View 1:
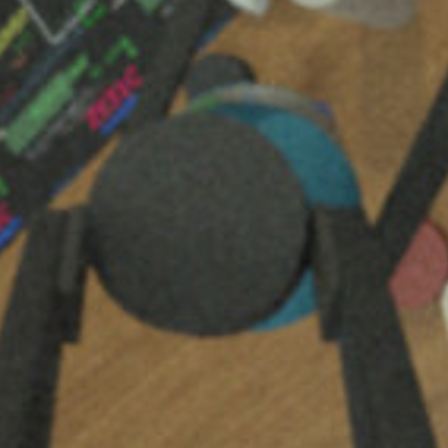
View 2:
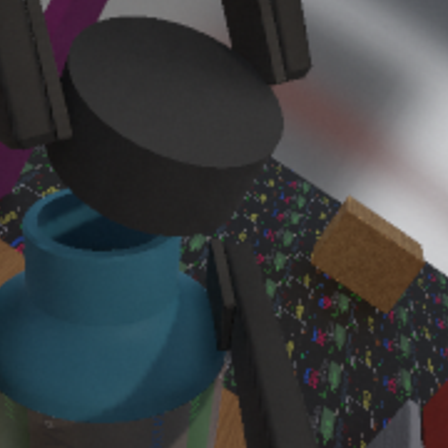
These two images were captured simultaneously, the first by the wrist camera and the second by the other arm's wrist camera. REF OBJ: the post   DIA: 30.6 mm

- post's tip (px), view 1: (239, 257)
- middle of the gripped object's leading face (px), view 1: (211, 235)
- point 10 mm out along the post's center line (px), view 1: (236, 274)
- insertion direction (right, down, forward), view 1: [0.10, -0.29, 0.95]
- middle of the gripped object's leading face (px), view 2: (146, 155)
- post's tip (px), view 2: (102, 217)
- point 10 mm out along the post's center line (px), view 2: (102, 170)
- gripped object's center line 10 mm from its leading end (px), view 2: (166, 113)
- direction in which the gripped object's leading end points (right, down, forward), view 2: [-0.28, 0.60, 0.75]
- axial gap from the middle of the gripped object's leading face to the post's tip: 16 mm
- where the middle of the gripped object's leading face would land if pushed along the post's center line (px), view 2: (144, 235)
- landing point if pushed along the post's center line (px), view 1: (217, 211)

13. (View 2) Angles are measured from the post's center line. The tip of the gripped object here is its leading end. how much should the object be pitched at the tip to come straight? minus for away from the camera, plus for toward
+19.4°

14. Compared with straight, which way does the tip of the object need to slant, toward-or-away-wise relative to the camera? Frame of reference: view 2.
Toward the camera

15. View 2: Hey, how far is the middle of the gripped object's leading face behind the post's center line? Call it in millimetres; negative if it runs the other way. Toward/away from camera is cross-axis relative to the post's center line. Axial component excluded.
-6

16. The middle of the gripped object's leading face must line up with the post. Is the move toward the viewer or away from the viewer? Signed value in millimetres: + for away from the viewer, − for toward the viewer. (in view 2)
6

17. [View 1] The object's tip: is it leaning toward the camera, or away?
away

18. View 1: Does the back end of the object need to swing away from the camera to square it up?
Yes

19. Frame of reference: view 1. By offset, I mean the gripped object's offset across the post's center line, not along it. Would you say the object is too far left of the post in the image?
Yes
